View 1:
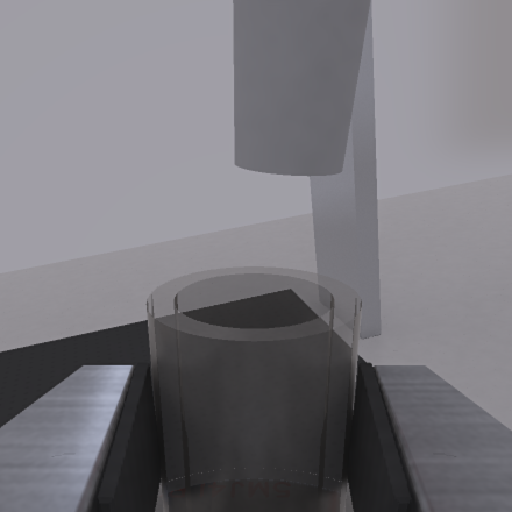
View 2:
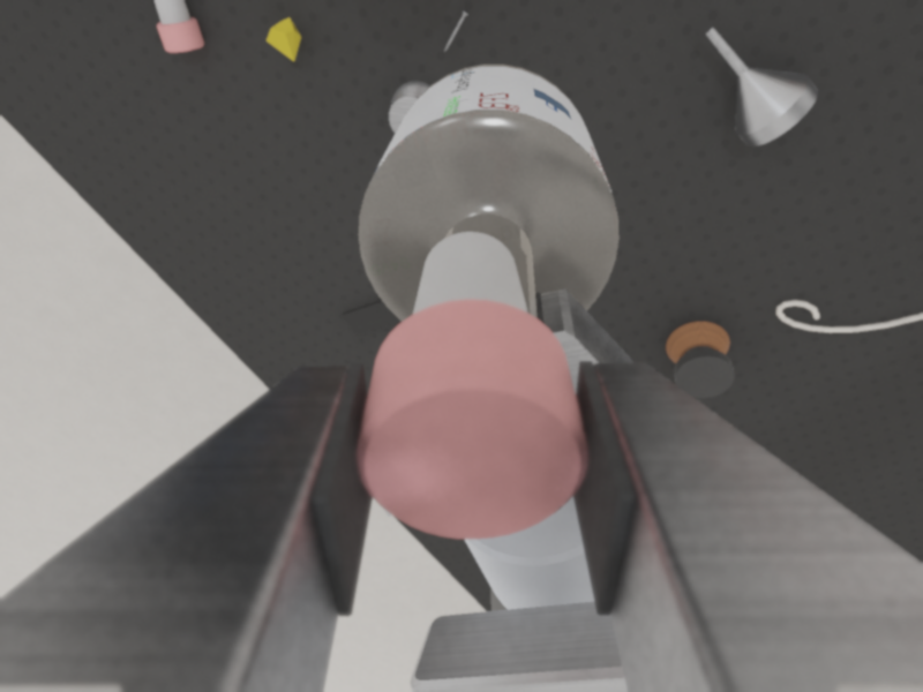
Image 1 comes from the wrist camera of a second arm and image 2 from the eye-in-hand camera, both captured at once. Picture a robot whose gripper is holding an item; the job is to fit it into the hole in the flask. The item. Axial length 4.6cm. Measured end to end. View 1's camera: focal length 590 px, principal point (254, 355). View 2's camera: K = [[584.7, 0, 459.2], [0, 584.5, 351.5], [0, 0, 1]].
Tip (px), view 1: (288, 166)
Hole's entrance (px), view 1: (254, 297)
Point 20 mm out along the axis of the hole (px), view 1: (254, 117)
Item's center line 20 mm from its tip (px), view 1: (300, 12)
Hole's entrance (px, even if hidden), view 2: (480, 353)
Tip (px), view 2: (469, 275)
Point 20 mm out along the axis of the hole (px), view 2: (476, 416)
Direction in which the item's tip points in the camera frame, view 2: [0.01, -0.58, 0.81]
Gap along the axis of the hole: 11.7 mm
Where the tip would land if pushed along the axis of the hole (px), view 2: (472, 245)
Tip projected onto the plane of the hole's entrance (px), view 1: (286, 243)

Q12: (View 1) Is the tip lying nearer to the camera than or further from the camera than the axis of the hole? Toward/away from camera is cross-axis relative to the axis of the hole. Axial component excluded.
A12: Further

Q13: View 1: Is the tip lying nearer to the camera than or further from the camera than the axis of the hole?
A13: Further

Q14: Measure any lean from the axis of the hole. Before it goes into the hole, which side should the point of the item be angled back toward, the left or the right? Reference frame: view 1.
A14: It should be angled back toward the right.

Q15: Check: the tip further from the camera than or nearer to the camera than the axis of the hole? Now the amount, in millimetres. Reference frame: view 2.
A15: Nearer, 25.3 mm

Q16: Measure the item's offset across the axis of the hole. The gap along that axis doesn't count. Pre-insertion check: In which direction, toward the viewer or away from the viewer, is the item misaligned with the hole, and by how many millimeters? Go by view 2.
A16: Toward the viewer, 25.3 mm
